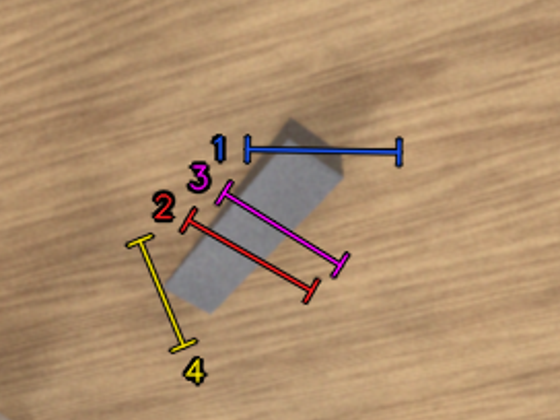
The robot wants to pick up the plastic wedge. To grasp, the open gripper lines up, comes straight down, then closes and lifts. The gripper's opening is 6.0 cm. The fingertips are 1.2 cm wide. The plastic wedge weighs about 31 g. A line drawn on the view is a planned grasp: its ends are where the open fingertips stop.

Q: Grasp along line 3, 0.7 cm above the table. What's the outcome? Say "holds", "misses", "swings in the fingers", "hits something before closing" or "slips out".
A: holds
